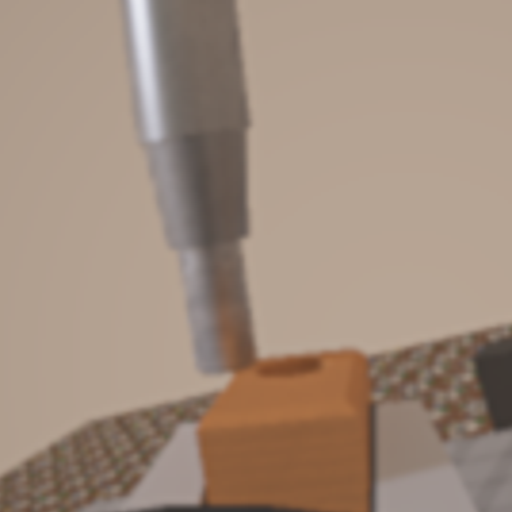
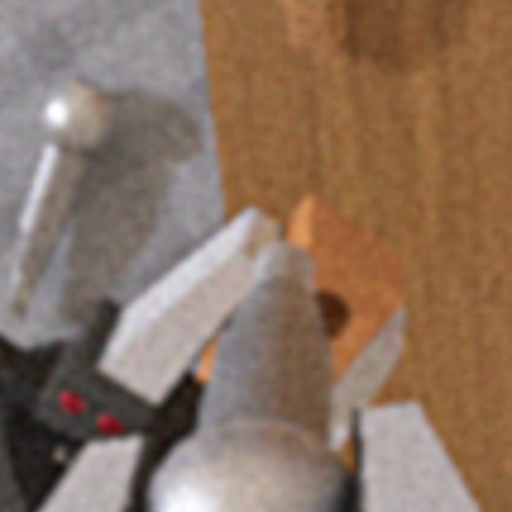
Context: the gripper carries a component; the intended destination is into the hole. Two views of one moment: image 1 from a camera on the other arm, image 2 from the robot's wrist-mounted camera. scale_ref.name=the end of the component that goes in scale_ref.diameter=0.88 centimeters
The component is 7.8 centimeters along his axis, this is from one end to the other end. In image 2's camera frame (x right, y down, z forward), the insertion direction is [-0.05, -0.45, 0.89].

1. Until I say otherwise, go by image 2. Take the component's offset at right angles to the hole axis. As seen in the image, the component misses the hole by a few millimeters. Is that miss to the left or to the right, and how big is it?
To the left, 5.8 mm
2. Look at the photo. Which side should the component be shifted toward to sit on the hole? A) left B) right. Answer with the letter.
B
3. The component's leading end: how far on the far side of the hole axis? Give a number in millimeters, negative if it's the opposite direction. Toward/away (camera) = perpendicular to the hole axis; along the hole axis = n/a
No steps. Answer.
-8.6
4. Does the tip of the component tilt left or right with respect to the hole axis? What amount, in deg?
right, 1 degree
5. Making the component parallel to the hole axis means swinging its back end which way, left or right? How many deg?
right, 1 degree
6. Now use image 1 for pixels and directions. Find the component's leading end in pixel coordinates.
[227, 366]
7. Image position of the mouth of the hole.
[294, 367]
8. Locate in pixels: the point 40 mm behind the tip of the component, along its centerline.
[185, 70]
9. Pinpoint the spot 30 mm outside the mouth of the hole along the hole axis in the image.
[265, 136]
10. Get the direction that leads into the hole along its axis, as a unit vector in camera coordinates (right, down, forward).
[0.10, 0.97, 0.22]
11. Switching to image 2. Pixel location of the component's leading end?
[284, 267]
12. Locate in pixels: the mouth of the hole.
[320, 319]
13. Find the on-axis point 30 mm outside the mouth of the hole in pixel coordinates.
[321, 413]
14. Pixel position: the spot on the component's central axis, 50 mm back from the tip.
[265, 435]
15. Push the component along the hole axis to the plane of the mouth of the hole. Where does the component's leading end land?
[284, 267]
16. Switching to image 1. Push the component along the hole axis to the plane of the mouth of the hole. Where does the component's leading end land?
[228, 368]
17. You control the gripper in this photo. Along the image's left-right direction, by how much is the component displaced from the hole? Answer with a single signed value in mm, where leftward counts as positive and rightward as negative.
+8.8 mm
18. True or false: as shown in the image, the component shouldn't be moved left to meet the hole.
True
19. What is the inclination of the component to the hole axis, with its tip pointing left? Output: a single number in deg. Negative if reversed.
-1
